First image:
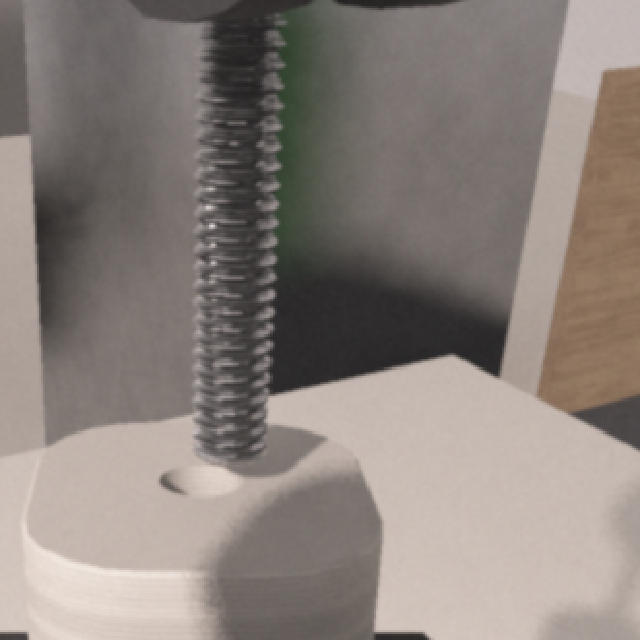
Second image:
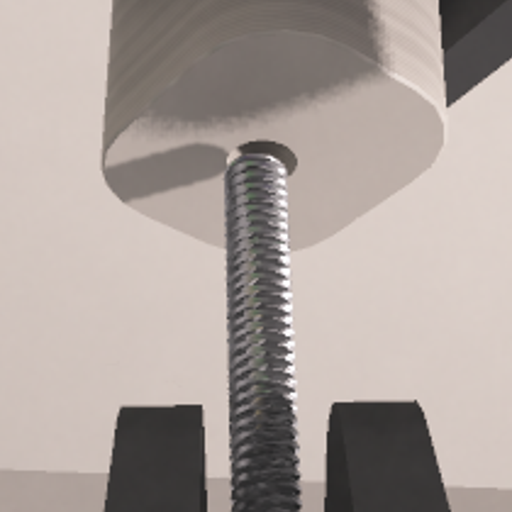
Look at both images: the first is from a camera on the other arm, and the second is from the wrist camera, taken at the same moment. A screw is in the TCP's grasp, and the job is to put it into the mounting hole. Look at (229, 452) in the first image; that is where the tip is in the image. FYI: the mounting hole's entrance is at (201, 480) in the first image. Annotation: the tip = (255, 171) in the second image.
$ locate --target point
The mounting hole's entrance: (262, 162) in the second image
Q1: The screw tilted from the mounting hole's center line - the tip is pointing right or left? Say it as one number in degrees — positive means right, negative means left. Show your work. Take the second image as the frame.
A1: Tip at (255, 171)
20 mm back along its center line: (262, 391)
If it were straight, that would be at (253, 396)
The difference has a component of 8.9 px right
At about 14.03 px/mm, that's 8.9 / 14.03 = 0.6 mm
Its back end leans asin(0.6 / 20) = 2° that way, so its tip points left
Final answer: -2
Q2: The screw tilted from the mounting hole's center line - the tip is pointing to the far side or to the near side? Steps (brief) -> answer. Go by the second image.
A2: Tip at (255, 171)
20 mm back along its center line: (262, 391)
If it were straight, that would be at (253, 396)
The difference has a component of 4.7 px to the near side
At about 6.65 px/mm, that's 4.7 / 6.65 = 0.7 mm
Its back end leans asin(0.7 / 20) = 2° that way, so its tip points to the far side
Final answer: far side
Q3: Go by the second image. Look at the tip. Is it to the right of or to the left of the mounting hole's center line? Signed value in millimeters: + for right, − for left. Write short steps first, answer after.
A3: Tip at (255, 171), mounting hole at (262, 162)
Gap along the axis ≈ 2.5 mm
Pushed straight in, it lands at (255, 145)
Its miss has a component of 7.0 px left
Scale that way ≈ 12.54 px/mm
Offset = 7.0 / 12.54 = 0.6 mm
Final answer: -0.6
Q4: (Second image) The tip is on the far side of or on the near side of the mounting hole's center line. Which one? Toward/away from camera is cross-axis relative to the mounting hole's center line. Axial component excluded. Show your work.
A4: The second image: tip at (255, 171), mounting hole at (262, 162)
The first image: tip at (229, 452), mounting hole at (201, 480)
Let g be the gap along the axis, d the offset away from the second image's camera, and s the offset to the right in the second image
s ≈ -0.6 mm
In the second image it looks 0.7 mm out along the axis: 0.79 g + 0.61 d = 0.7
In the first image it looks 1.8 mm across the axis (right is positive): -0.65 d - 0.76 s = 1.8
Solving: g = 2.5 mm, d = -2.1 mm
Final answer: near side
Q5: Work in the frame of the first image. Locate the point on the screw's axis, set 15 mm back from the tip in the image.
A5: (235, 214)
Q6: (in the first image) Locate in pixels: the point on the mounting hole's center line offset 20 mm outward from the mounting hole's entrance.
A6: (206, 163)
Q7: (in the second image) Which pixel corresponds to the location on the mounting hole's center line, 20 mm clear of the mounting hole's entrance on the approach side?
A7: (261, 380)
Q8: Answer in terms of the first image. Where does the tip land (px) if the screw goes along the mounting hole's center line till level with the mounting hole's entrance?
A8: (228, 488)
